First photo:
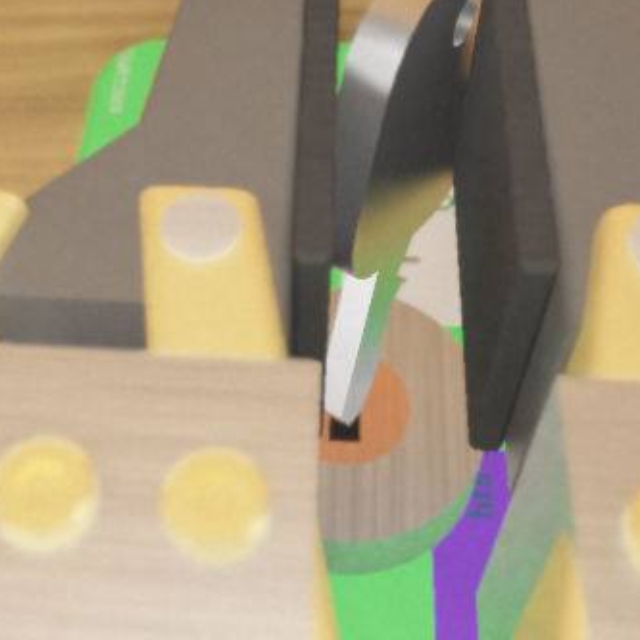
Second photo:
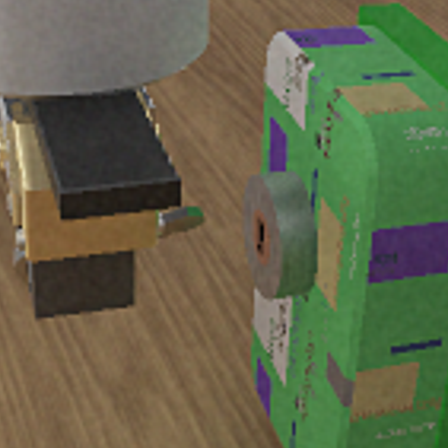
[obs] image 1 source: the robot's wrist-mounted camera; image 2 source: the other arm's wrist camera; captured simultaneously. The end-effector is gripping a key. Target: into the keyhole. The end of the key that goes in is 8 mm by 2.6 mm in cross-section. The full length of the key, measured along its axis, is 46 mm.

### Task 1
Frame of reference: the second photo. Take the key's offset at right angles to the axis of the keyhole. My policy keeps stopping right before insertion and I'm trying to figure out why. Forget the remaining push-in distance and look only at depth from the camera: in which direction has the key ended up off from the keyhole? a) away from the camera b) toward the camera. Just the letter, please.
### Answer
b
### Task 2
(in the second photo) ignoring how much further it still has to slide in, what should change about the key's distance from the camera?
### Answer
make it farther
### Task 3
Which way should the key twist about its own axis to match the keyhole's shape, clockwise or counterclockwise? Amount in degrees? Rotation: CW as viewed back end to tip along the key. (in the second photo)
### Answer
29 deg counterclockwise
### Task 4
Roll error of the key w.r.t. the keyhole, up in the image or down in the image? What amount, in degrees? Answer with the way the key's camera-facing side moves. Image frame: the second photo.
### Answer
29 deg down
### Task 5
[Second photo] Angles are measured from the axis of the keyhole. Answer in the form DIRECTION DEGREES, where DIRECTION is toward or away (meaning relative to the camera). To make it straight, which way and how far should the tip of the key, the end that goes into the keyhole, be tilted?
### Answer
away 18
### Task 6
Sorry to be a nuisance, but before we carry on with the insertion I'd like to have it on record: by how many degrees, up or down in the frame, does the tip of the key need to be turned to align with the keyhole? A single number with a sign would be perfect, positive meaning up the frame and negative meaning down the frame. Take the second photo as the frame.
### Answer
-12°
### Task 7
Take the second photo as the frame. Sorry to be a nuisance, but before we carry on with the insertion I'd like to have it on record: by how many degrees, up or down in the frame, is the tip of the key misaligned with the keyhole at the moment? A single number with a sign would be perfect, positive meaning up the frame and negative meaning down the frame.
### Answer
+12°
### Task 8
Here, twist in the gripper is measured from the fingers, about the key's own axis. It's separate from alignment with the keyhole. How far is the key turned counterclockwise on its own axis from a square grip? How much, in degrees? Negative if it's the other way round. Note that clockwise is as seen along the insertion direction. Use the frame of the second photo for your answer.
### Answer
-27
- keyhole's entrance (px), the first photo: (345, 405)
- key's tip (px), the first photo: (342, 411)
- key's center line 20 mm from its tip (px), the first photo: (386, 238)
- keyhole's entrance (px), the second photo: (261, 237)
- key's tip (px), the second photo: (203, 214)
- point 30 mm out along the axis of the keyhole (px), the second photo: (139, 252)
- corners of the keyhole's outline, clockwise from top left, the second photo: (259, 218), (264, 225), (262, 256), (258, 249)
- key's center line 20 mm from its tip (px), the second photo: (123, 241)
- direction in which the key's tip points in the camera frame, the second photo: [0.94, -0.32, -0.11]
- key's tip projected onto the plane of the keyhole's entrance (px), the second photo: (263, 207)
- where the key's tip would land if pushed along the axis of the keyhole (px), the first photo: (338, 479)
